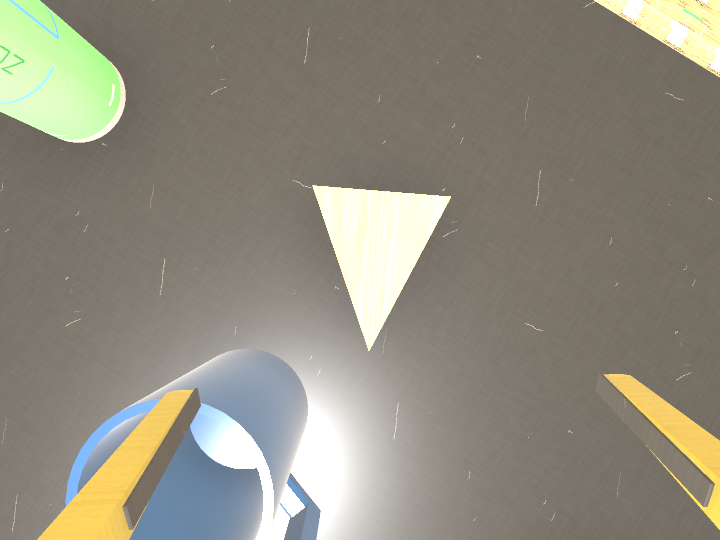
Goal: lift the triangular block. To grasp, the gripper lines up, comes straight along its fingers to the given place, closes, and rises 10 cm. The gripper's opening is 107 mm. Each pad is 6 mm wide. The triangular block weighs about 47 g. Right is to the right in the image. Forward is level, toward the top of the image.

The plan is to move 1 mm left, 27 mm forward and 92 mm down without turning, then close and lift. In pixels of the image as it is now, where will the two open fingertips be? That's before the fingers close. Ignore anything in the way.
[270, 287] and [484, 280]

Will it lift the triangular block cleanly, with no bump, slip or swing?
No.

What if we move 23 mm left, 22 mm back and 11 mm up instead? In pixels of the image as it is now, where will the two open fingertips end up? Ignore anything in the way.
[87, 501] and [530, 484]

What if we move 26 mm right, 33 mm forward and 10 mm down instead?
[302, 274] and [662, 262]

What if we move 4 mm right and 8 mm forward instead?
[215, 365] and [611, 351]
